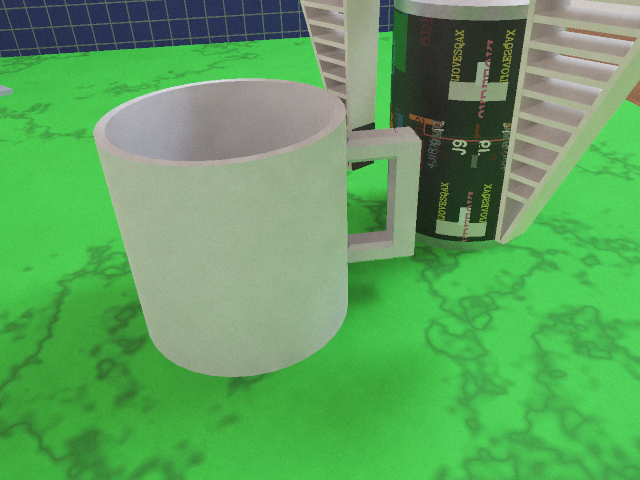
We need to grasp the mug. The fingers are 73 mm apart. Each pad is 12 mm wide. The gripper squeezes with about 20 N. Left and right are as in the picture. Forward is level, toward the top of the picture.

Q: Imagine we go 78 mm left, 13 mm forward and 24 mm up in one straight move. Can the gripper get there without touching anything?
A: No.
